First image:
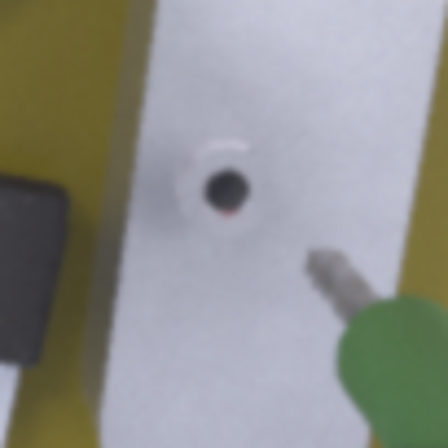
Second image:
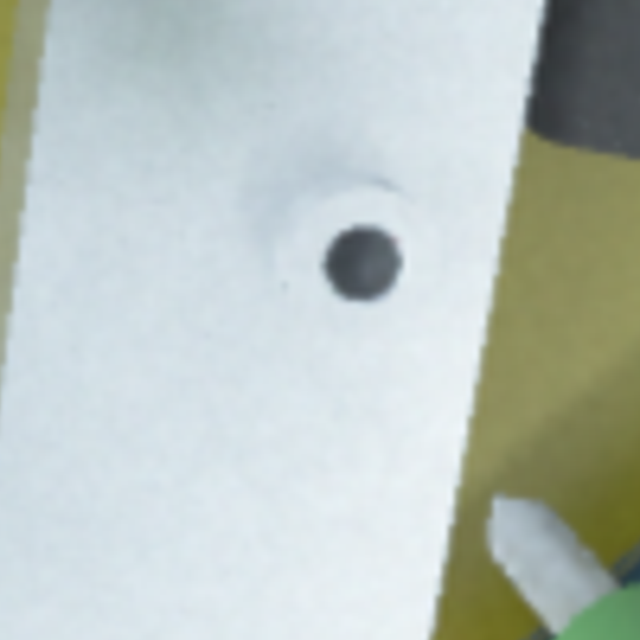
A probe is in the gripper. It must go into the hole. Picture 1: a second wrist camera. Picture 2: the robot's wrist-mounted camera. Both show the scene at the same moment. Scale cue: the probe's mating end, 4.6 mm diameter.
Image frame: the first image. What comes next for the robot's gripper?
Shift the probe 4 mm toward the bottom of the picture. Then slide it straight in.
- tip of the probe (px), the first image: (310, 249)
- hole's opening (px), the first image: (227, 192)
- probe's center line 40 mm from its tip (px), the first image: (426, 387)
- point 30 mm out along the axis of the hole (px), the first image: (278, 252)
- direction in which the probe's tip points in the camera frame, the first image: [0.00, -0.27, 0.96]
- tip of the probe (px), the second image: (498, 501)
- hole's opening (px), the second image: (364, 264)
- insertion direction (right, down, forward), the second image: [0.00, -0.30, 0.95]
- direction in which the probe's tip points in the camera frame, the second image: [0.00, -0.27, 0.96]
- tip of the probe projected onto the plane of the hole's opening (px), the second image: (361, 318)
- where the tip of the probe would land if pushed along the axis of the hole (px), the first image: (228, 160)
